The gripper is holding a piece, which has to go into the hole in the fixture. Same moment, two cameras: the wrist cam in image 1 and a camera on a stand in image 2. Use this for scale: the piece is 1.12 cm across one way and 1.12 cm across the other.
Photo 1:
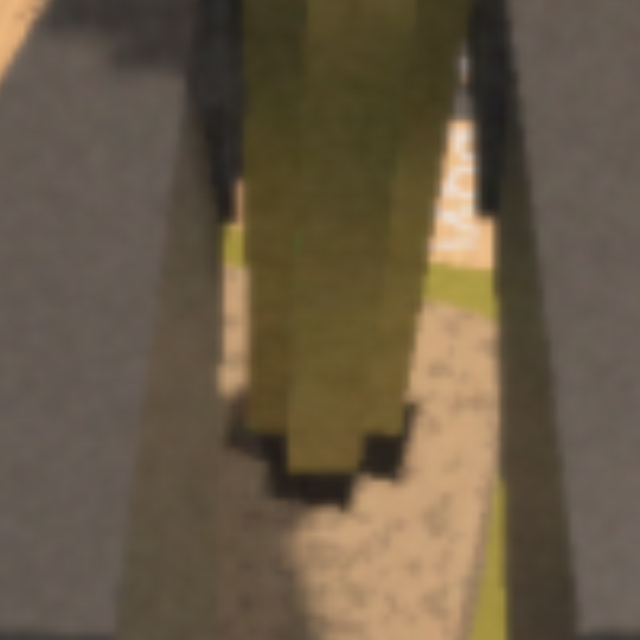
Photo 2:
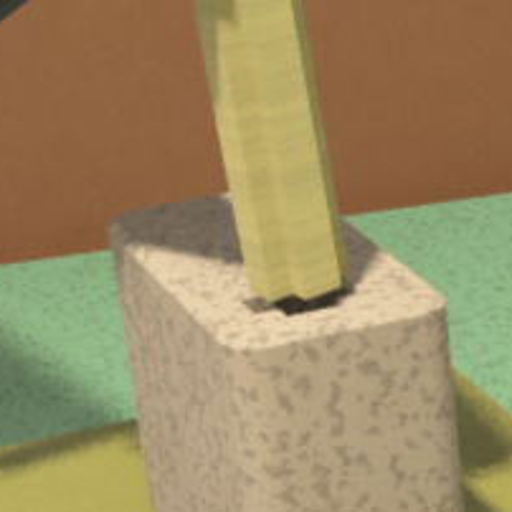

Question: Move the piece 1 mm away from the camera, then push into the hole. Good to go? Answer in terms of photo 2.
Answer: Not yet. Tilt the piece's rear end 3.9° right, pivoting on its bottom. Twist it 12.4° clockwise, as seen from its rear end. Then make that move, and slide it straight in.
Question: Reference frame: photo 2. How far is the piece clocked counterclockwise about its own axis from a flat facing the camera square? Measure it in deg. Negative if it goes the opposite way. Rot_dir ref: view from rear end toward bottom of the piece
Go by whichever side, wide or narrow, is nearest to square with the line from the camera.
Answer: +28.2
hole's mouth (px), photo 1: [322, 424]
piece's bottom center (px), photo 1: [323, 401]
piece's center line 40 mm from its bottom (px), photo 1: [348, 80]
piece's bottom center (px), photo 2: [299, 282]
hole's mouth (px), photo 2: [297, 294]
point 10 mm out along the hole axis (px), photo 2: [288, 216]
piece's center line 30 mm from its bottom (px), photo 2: [254, 41]
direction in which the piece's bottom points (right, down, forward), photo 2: [0.11, 0.86, 0.50]
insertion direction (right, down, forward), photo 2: [0.04, 0.88, 0.48]
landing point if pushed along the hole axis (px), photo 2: [301, 296]
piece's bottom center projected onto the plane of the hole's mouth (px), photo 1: [324, 412]
